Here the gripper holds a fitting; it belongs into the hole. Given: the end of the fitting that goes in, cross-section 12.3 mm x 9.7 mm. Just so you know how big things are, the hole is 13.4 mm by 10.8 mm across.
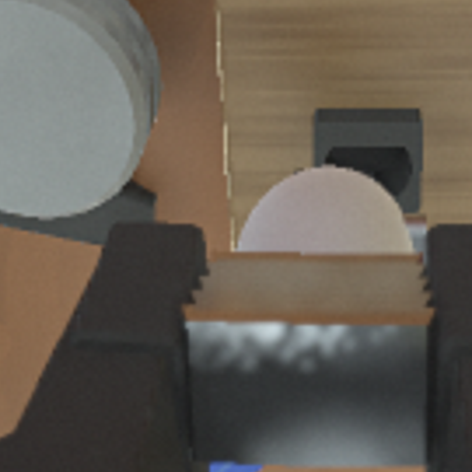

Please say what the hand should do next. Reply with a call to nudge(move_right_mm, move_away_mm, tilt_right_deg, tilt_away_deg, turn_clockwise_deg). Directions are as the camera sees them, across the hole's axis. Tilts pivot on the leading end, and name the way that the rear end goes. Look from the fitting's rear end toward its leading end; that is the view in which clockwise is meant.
nudge(5.0, 4.4, 1, 20, 0)
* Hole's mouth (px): [367, 169]
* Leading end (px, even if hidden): [333, 193]
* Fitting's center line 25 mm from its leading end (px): [327, 243]
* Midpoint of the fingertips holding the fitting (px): [317, 316]
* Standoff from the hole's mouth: 13.3 mm
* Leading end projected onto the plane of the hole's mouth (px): [334, 144]
